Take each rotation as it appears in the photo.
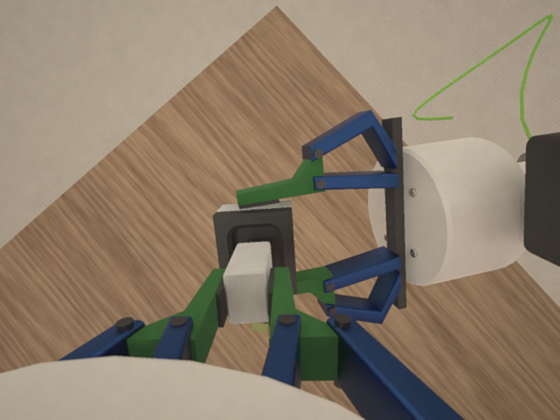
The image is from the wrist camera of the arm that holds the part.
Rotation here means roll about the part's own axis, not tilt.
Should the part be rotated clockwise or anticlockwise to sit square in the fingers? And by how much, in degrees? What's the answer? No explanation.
Clockwise, 2°
